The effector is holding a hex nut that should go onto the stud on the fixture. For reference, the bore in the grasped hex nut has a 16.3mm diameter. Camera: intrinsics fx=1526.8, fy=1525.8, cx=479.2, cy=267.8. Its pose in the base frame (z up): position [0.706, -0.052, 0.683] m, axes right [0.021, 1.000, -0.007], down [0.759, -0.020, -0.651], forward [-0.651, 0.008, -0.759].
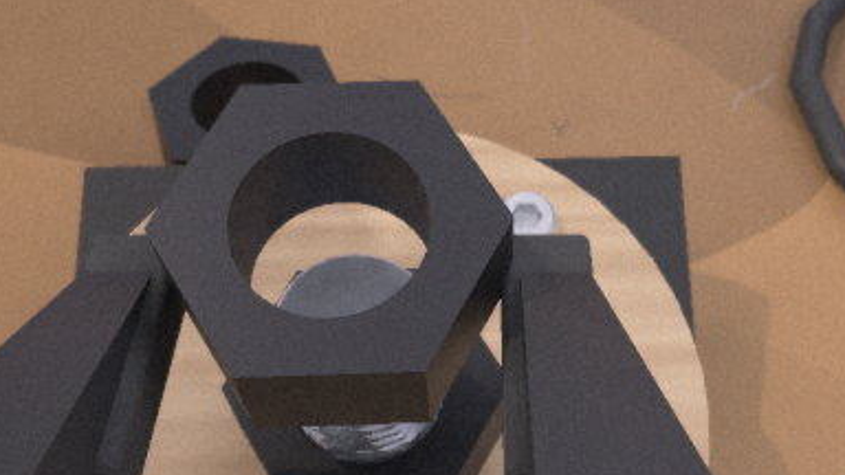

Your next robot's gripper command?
Move the hex nut 1.3 mm nearer to the camera. Then push it straight on.
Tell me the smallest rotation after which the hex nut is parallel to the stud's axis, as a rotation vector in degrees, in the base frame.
[0, 0, 0]
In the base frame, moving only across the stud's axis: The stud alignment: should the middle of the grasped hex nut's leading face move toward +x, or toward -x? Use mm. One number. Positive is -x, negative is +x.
-1.2
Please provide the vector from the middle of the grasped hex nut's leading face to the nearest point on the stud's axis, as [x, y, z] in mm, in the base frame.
[1.2, 0.4, -0.4]
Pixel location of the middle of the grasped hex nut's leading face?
[343, 286]
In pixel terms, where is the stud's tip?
[353, 327]
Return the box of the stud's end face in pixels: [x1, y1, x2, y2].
[275, 256, 431, 402]
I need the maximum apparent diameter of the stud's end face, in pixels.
158 px
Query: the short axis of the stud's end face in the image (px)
146 px
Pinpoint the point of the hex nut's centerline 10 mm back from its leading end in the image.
[333, 240]
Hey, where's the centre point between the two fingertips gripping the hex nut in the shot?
[344, 264]
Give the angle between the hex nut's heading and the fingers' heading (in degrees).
58 degrees
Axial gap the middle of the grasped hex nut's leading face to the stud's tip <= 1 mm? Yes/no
No
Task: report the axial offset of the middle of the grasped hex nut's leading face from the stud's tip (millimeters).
7.0 mm
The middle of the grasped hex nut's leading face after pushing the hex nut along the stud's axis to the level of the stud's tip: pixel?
[349, 315]
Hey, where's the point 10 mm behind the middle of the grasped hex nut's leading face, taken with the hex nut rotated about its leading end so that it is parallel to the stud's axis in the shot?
[333, 240]
